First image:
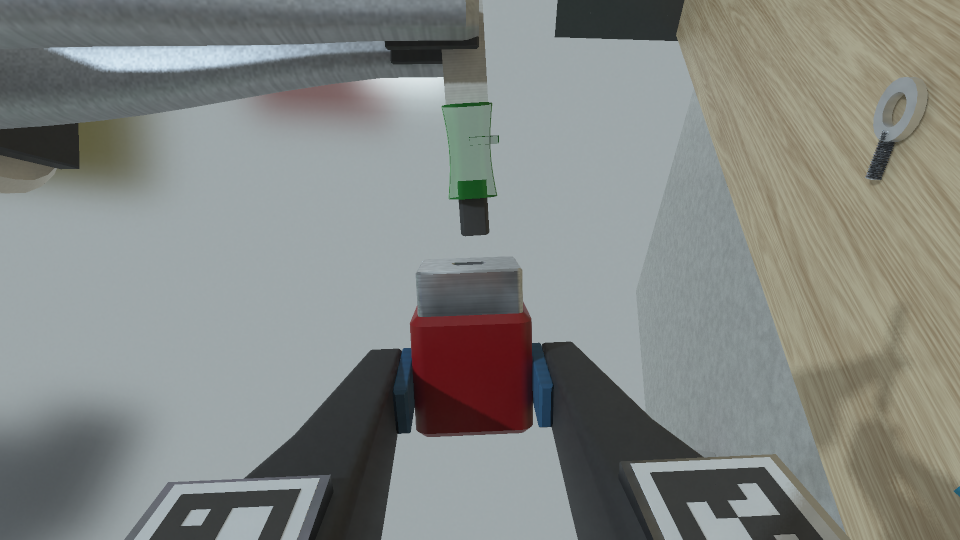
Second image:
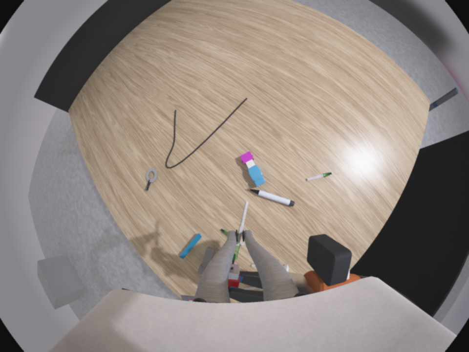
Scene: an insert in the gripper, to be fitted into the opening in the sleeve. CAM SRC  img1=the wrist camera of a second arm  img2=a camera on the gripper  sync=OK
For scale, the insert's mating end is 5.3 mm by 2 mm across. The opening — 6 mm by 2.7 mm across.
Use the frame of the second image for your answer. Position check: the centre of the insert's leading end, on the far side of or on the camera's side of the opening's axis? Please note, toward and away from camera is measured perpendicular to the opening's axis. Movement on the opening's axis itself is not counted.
Far side
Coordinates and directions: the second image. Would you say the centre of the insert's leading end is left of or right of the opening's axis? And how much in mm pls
0.0 mm
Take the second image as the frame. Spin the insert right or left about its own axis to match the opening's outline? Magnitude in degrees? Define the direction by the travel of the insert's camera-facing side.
Unclear from this view: somewhere between 25° left and 20° right. A closer look or another angle would help.
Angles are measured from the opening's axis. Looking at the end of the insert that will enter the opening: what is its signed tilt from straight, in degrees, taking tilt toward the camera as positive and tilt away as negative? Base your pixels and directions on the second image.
-2°
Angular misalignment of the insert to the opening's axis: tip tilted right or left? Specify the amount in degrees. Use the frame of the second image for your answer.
Left, 3°
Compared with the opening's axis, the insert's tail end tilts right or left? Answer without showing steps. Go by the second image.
Right
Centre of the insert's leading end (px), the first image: [475, 234]
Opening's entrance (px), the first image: [468, 263]
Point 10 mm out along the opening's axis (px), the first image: [466, 210]
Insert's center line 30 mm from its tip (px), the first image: [464, 62]
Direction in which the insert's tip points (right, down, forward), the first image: [0.06, 0.97, 0.23]
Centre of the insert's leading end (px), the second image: [232, 263]
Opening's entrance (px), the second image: [232, 268]
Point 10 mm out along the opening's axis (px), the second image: [233, 260]
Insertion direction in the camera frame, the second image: [-0.14, 0.99, 0.03]
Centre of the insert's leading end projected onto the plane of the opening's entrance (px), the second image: [232, 267]
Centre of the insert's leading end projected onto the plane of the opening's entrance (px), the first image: [476, 263]
